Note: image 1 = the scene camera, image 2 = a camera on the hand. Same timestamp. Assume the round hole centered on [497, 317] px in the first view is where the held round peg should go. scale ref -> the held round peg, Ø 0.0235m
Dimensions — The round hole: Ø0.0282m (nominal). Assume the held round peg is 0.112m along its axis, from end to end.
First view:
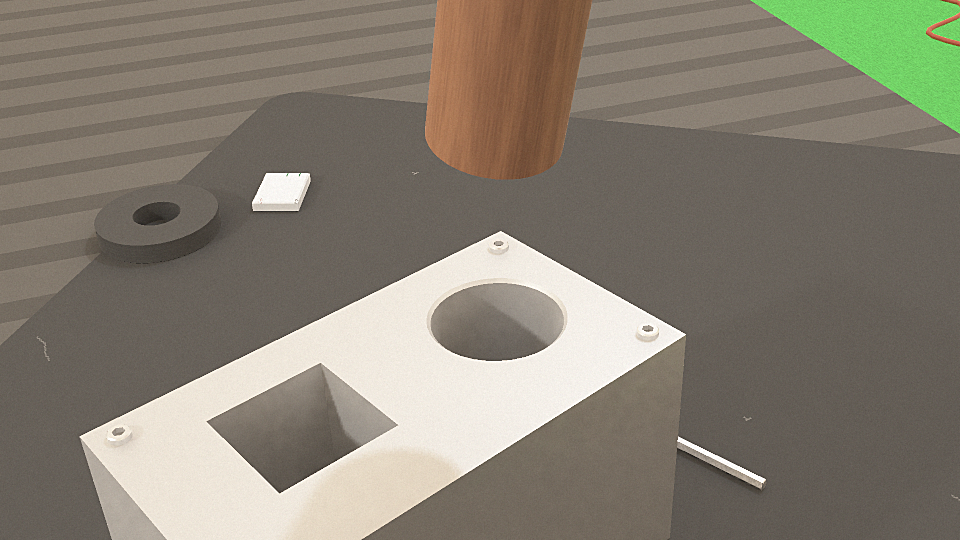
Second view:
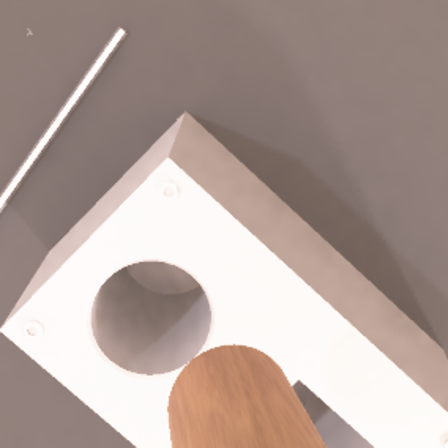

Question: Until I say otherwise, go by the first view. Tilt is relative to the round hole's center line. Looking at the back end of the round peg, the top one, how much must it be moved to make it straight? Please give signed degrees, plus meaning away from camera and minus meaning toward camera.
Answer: +8.2°

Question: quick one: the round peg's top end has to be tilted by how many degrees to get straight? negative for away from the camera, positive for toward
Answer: -8.2°

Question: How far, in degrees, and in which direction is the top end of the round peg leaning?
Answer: 8.6° to the right

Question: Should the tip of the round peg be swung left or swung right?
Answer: It should be swung right.

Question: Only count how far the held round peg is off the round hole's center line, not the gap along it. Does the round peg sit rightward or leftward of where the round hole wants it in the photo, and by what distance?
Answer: Rightward, 1 mm

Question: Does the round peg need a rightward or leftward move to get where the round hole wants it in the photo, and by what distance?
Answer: Leftward, 1 mm

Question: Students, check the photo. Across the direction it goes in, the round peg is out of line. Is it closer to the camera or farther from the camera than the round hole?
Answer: Closer
